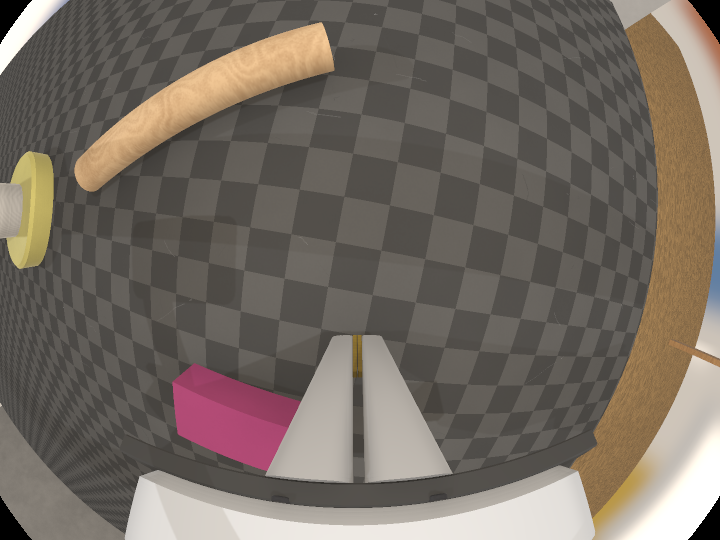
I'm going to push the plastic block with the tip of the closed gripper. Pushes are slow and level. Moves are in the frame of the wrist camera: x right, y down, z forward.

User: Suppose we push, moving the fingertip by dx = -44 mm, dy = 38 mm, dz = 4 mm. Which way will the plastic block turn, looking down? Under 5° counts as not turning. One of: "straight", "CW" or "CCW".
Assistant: CW
